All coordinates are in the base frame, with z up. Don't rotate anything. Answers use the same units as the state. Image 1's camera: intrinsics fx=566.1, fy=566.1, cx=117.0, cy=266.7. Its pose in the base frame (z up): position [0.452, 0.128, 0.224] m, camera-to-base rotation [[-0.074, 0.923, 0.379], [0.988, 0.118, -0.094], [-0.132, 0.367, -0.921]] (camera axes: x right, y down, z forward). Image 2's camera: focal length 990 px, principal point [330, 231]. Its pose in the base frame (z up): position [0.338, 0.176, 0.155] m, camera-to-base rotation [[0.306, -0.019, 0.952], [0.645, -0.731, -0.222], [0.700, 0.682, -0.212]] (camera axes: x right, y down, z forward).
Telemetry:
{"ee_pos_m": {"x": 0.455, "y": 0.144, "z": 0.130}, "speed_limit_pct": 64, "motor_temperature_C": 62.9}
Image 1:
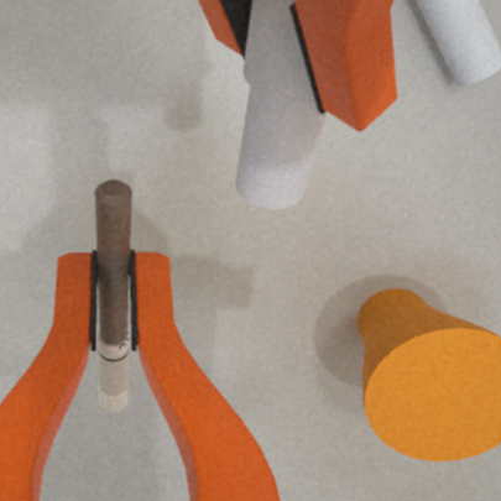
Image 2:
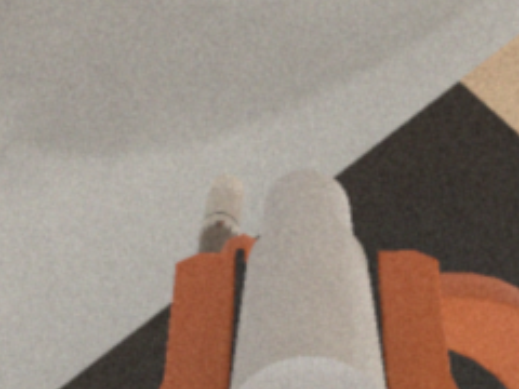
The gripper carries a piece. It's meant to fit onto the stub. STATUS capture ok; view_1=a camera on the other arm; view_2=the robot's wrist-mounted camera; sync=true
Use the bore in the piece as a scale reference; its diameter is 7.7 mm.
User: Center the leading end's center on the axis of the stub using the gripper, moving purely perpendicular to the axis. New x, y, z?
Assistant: {"x": 0.456, "y": 0.116, "z": 0.132}
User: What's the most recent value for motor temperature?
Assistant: 62.9 C
